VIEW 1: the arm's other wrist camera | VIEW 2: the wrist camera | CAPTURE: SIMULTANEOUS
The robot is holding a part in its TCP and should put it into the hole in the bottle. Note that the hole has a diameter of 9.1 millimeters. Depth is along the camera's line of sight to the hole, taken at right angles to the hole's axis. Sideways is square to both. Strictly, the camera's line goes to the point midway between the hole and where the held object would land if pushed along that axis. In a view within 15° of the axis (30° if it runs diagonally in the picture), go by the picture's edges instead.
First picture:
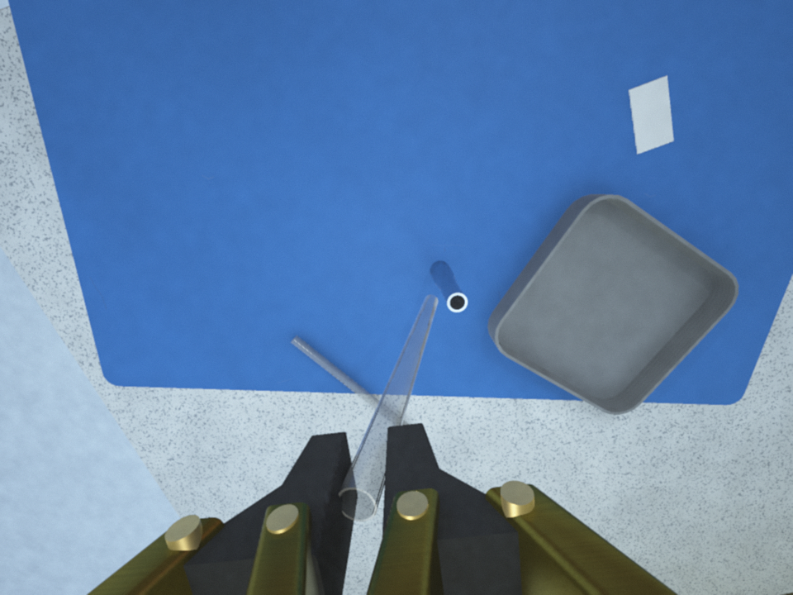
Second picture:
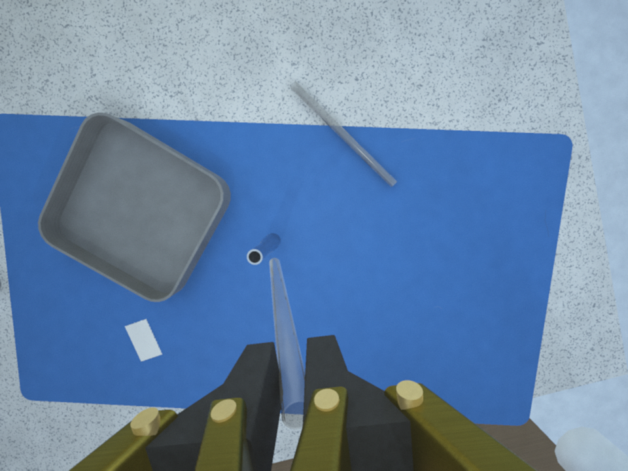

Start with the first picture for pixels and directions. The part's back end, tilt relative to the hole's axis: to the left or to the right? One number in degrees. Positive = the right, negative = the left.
-10
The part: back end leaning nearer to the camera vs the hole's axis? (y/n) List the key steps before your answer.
Tip at (431, 301)
50 mm back along its center line: (419, 333)
If it were straight, that would be at (443, 338)
The difference has a component of 12.8 px nearer to the camera
At about 2.19 px/mm, that's 12.8 / 2.19 = 5.8 mm
Its back end leans asin(5.8 / 50) = 7° that way, so its tip points further from the camera
Answer: Yes
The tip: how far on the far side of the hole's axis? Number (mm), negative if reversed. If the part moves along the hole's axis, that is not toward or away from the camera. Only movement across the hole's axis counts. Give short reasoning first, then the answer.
The first picture: tip at (431, 301), hole at (457, 302)
The second picture: tip at (274, 263), hole at (254, 257)
Let g be the gap along the axis, d the offset away from the first picture's camera, and s the offset to the right in the first picture
s ≈ -13.2 mm
In the first picture it looks -7.5 mm out along the axis: 0.36 g + 0.93 d + 0.08 s = -7.5
In the second picture it looks -7.6 mm out along the axis: 0.31 g - 0.27 d + 0.91 s = -7.6
Solving: g = 6.1 mm, d = -9.3 mm
Answer: -9.3
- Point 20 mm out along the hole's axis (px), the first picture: (464, 314)
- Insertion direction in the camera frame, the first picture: [0.00, -0.31, 0.95]
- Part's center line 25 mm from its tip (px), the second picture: (276, 273)
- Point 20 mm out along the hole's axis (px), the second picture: (247, 263)
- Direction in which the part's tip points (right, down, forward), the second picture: [-0.18, -0.16, 0.97]
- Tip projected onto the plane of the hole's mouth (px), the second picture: (276, 261)
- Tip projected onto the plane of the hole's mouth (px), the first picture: (430, 297)
